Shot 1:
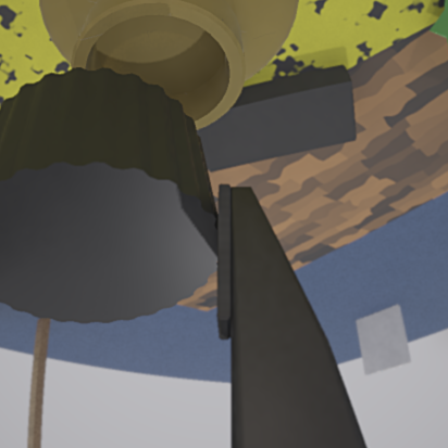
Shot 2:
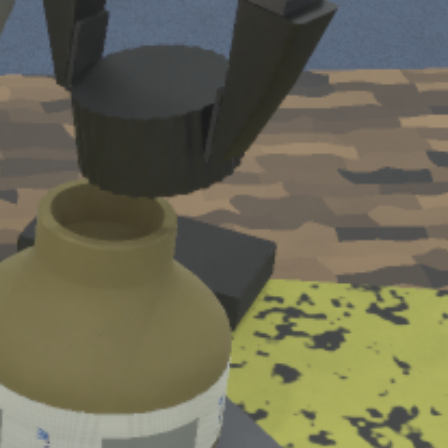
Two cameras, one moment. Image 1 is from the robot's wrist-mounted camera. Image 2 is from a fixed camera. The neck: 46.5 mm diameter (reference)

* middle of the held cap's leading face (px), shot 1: [91, 165]
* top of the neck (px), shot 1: [157, 77]
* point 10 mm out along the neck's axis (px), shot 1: [154, 102]
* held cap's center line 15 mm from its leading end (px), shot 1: [89, 214]
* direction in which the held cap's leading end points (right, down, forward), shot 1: [-0.19, -0.77, 0.60]
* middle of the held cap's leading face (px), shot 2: [160, 157]
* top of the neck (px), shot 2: [107, 211]
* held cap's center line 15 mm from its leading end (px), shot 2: [156, 116]
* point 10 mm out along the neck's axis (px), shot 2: [110, 185]
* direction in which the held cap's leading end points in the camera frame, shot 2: [0.15, 0.88, 0.46]
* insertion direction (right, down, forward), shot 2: [-0.02, 0.87, 0.48]
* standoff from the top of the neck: 0.0245 m
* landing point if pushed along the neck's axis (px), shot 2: [153, 222]
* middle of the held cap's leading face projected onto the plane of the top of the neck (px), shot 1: [106, 98]
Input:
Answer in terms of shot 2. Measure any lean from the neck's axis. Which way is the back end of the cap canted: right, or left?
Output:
It's canted left.
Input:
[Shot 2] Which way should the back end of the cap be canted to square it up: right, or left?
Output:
It should be canted right.
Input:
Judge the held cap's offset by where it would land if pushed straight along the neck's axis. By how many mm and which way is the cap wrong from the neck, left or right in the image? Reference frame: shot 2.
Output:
15.4 mm right
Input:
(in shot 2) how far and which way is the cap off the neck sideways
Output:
15.4 mm right
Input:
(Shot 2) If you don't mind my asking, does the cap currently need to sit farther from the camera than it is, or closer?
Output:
farther
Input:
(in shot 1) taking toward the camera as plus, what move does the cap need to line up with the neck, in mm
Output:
+9.9 mm
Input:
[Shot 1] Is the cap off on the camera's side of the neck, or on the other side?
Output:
the other side
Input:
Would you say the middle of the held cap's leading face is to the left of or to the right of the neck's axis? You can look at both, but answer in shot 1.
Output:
left
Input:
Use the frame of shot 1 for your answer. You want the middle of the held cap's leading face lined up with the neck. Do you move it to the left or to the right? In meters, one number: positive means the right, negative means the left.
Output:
0.0125
